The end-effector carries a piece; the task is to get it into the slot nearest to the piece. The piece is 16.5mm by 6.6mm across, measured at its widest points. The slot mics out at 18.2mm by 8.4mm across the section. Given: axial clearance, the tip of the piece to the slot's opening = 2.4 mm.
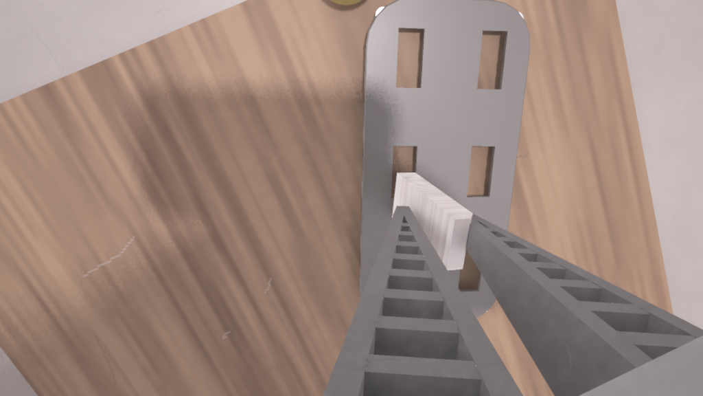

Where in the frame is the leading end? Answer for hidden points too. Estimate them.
(402, 194)
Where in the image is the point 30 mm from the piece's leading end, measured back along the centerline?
(443, 231)
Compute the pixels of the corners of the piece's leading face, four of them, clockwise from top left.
(398, 174), (410, 174), (406, 213), (393, 214)
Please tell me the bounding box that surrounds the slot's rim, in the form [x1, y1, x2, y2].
[391, 146, 417, 197]
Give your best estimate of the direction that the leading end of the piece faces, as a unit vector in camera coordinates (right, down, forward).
[-0.28, -0.35, 0.90]
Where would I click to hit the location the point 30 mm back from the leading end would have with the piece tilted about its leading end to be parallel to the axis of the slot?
(425, 223)
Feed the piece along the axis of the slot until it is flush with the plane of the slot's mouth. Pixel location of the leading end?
(400, 192)
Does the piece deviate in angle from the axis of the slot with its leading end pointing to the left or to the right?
Left
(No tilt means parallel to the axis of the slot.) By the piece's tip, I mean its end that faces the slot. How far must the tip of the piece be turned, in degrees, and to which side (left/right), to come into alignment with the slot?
10.5 degrees, right
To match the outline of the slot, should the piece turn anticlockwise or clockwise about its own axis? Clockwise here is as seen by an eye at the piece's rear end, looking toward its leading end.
Anticlockwise
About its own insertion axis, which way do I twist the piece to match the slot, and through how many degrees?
Counterclockwise, through 2.2 degrees.
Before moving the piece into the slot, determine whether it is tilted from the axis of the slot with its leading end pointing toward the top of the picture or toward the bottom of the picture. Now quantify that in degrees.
Up, 5.2°
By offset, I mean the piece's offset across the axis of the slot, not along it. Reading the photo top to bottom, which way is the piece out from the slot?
Toward the bottom
